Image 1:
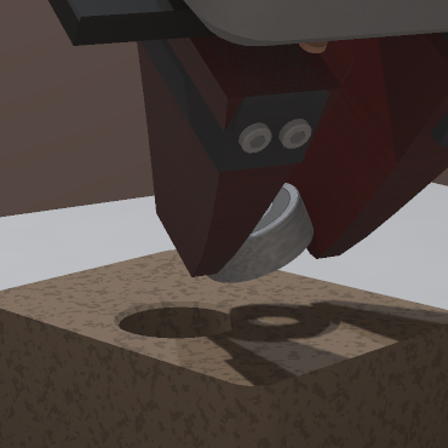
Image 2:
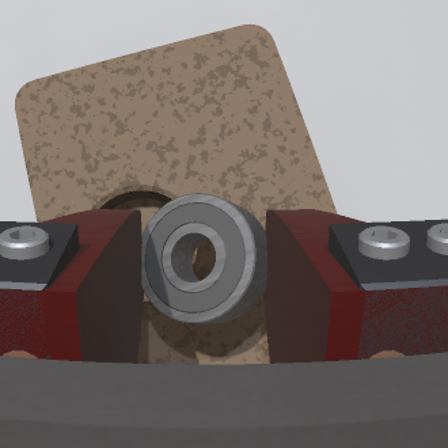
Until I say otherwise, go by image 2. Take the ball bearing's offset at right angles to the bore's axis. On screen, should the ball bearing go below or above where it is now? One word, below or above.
above

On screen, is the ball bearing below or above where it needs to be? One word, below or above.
below

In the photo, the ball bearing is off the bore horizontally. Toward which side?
The right side

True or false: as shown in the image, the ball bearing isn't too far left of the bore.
True

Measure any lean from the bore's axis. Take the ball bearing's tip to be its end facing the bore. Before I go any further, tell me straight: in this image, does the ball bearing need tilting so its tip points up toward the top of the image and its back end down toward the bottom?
No

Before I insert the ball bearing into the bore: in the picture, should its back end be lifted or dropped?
Lifted

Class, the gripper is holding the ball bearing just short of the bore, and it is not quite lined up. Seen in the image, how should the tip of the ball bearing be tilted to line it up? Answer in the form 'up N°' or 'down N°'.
down 2°

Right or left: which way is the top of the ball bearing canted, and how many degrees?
Left, 25 degrees

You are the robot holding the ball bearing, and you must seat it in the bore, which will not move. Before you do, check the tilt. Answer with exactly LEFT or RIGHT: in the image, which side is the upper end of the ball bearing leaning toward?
LEFT

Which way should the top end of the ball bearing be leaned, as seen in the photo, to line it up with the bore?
Right
